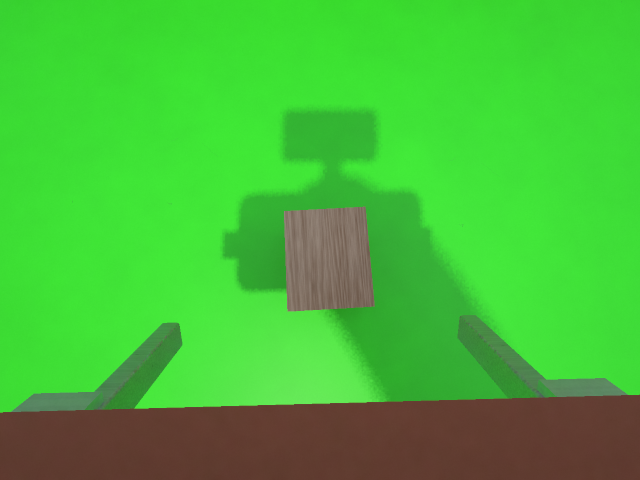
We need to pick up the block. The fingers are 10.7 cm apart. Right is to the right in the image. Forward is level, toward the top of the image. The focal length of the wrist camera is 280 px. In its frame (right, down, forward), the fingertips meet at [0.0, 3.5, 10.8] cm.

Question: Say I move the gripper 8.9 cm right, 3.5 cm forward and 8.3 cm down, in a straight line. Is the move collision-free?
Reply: No

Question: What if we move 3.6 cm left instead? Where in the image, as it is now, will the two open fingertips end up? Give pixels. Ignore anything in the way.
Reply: [87, 334] and [364, 327]

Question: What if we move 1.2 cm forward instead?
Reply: [184, 301] and [455, 294]
